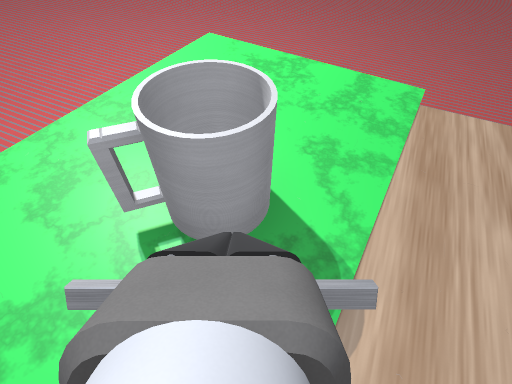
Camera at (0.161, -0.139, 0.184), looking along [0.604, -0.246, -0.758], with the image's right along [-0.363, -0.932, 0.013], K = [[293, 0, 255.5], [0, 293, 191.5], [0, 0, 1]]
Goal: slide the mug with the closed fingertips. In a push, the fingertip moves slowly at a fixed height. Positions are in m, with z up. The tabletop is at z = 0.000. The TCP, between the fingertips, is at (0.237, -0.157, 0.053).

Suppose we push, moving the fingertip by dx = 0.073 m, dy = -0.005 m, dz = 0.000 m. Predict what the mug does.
It slides along with almost no turn.

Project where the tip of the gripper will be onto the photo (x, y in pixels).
(205, 150)

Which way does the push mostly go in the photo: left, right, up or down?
up

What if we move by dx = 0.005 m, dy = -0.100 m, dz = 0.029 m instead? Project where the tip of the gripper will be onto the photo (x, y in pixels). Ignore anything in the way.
(406, 147)

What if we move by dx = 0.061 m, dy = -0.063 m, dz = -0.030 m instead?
(287, 172)
